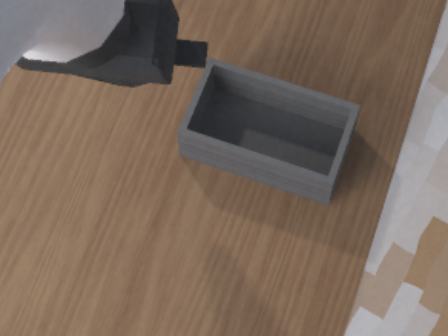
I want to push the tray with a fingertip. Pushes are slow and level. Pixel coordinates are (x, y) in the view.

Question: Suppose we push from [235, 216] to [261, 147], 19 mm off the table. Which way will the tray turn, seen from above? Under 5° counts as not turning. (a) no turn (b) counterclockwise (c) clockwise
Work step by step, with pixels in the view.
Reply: In the view, it goes mostly up.
The center of mass is at [268, 133].
The push's line passes through the center of mass.
Pushing up, through the center of mass, slides it with almost no turn.
Answer: a
